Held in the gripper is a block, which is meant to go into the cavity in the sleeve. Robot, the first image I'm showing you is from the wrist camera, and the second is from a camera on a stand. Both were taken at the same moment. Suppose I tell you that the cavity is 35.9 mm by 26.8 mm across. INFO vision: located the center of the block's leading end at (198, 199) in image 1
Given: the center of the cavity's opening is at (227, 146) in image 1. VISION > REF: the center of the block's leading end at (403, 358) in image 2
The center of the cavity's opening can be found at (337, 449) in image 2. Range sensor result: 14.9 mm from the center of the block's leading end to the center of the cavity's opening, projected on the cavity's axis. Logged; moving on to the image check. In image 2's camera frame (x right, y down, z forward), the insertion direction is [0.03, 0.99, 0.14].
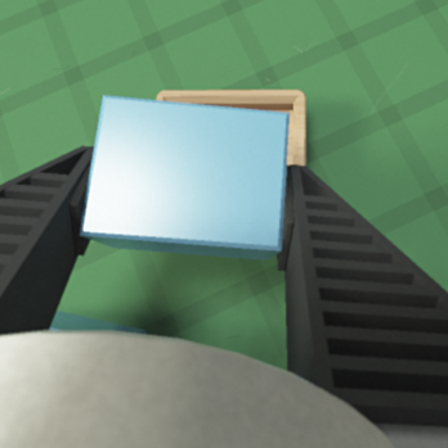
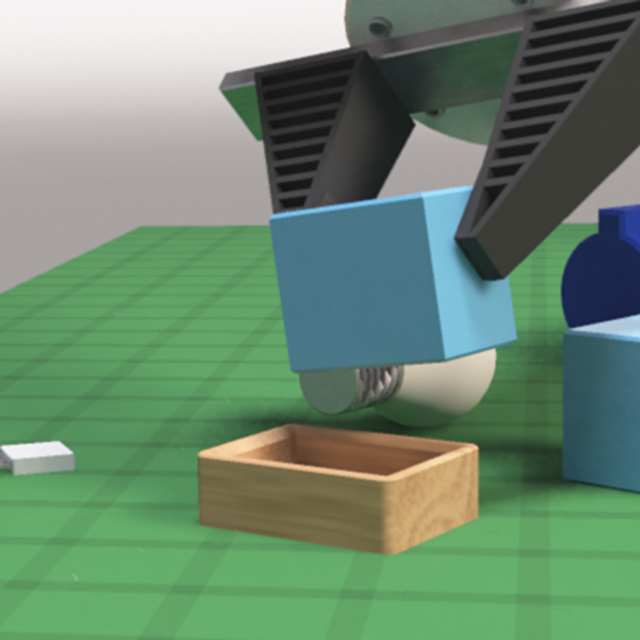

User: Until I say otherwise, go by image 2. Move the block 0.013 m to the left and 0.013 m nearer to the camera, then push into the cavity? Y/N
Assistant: No. Tilt the block's rear end 7° to the right and 5° nearer to the camera, pivoting on its lower end. Turn it 3° anticlockwise, as seen from its rear end. Then make that move, and push it straight in.
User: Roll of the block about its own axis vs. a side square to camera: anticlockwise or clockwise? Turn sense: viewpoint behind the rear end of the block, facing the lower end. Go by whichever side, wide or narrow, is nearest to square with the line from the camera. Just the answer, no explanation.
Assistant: clockwise
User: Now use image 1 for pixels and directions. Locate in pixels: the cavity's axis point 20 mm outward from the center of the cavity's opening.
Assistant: (215, 122)
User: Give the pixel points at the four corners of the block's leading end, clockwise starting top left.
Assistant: (134, 144), (271, 156), (264, 256), (119, 245)
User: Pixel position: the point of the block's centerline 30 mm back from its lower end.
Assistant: (190, 171)
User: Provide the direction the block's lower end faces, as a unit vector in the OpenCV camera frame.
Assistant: [-0.08, 0.27, 0.96]
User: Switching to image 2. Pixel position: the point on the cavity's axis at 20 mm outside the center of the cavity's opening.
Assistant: (336, 343)
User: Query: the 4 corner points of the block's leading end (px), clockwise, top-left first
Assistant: (296, 373), (367, 355), (512, 343), (444, 362)
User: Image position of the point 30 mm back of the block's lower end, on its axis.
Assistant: (382, 204)
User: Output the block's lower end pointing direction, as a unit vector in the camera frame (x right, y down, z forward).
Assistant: [0.14, 0.99, 0.05]
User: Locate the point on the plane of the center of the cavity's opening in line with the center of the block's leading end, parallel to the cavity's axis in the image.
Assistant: (404, 434)
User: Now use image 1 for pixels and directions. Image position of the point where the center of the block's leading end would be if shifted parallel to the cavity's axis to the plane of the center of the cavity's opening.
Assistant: (209, 209)
